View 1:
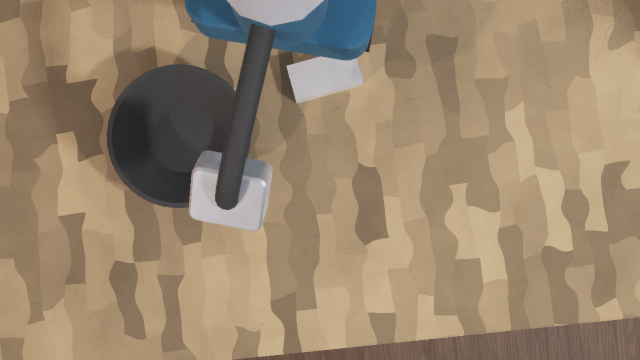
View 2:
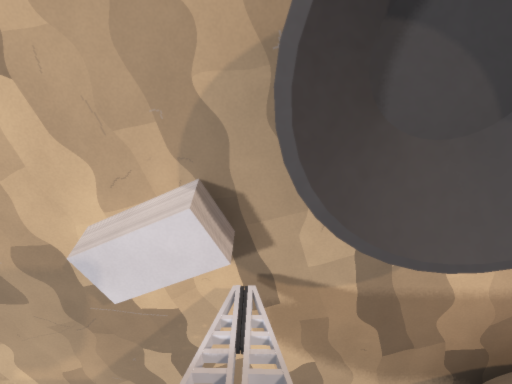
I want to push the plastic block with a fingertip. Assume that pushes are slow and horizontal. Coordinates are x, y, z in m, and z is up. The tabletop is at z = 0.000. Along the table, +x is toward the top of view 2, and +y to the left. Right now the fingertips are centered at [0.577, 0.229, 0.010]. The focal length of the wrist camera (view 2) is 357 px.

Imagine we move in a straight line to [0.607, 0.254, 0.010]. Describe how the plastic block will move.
It slides, and turns counterclockwise by about 35° (seen from above).

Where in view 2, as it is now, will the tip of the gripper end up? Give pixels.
[168, 226]

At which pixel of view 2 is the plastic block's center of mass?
[155, 244]

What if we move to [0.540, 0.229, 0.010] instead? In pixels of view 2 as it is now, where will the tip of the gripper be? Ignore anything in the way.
[246, 345]
